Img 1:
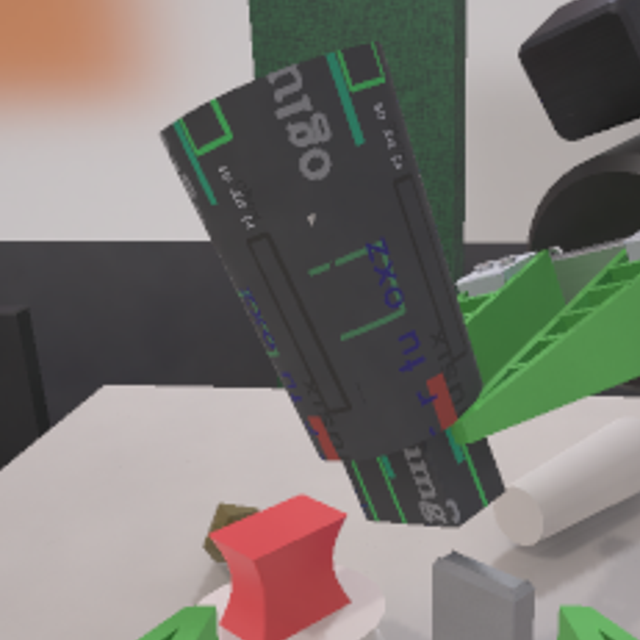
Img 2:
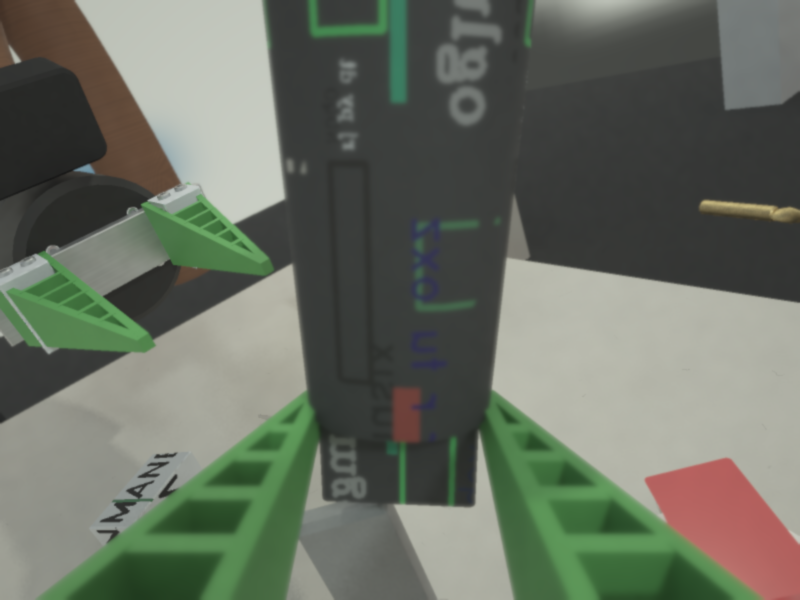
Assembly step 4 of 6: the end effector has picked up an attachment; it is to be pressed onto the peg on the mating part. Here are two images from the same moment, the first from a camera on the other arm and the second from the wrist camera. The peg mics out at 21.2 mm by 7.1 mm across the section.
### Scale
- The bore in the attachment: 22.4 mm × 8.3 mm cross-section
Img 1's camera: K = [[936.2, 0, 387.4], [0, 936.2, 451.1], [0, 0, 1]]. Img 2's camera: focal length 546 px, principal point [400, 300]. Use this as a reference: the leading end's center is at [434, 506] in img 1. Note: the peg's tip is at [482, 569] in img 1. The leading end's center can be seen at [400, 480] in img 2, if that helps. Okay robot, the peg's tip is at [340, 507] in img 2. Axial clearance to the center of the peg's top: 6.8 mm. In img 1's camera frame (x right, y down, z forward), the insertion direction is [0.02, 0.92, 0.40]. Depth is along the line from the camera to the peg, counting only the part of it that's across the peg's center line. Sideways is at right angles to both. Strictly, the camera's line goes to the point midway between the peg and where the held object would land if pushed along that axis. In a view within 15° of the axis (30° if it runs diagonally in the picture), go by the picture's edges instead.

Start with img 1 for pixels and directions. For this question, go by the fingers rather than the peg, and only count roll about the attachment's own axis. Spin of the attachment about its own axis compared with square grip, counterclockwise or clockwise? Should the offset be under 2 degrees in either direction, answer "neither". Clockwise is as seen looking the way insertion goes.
Clockwise
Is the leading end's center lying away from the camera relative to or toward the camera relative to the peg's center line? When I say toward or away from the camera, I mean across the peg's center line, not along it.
Away
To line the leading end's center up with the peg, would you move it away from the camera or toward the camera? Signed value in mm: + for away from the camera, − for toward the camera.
-13.8
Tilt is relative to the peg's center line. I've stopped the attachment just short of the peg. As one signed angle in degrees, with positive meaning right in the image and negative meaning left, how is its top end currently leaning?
-20°
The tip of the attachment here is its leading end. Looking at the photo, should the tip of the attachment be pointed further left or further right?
It should be pointed further left.
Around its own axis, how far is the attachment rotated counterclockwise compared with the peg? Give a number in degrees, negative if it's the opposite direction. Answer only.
-4
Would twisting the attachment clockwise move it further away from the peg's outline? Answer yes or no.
Yes
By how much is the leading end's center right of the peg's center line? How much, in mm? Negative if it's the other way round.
-9.9
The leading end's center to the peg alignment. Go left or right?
Right
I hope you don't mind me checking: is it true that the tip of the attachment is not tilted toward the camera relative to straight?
No
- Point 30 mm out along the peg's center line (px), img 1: [485, 430]
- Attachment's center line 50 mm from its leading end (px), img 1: [346, 283]
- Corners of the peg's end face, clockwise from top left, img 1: [435, 558], [453, 547], [531, 580], [514, 592]
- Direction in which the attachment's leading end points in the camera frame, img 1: [0.36, 0.89, 0.27]
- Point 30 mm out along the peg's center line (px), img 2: [285, 403]
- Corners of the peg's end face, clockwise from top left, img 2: [300, 509], [381, 486], [381, 506], [297, 529]
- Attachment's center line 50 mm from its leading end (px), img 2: [400, 242]
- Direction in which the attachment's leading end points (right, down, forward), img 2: [0.00, 0.96, 0.28]
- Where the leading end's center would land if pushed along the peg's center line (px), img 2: [410, 503]
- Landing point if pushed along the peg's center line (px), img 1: [434, 535]
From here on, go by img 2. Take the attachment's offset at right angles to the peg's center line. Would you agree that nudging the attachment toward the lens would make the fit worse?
Yes
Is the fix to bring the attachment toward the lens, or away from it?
Away from the lens, 9.7 mm.
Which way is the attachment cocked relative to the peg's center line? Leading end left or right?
Left
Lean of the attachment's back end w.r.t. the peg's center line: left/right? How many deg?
Right, 21 degrees
